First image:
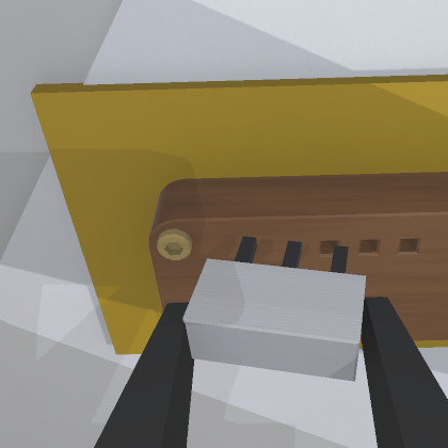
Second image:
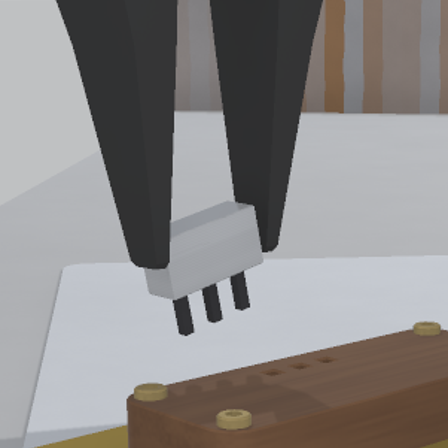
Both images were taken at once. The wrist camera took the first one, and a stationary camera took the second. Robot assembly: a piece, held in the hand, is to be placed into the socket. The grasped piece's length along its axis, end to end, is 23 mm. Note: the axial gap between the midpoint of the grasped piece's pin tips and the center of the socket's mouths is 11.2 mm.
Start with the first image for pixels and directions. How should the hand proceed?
Tilt the piece's rear end 11° right, pivoting on its leading end. Shift the piece 13.5 mm right and 12.9 mm to the far side. Then guide it straight in.
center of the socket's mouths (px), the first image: (369, 247)
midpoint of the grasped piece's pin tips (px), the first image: (294, 246)
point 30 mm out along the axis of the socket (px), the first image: (396, 369)
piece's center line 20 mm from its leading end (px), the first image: (273, 334)
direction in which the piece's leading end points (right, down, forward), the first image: [0.19, -0.66, 0.73]
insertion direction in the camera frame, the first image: [-0.01, -0.66, 0.75]
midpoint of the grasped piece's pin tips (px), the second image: (215, 320)
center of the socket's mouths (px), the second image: (300, 365)
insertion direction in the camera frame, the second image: [-0.01, 0.97, 0.23]
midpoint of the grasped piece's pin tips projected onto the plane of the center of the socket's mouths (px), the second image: (216, 369)
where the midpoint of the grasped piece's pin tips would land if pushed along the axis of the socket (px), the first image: (292, 208)
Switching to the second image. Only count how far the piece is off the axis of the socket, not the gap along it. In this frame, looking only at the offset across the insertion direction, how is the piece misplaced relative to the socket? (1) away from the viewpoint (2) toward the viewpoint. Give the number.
2
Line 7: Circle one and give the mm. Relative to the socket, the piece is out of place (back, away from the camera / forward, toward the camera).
Forward, toward the camera, 1.9 mm
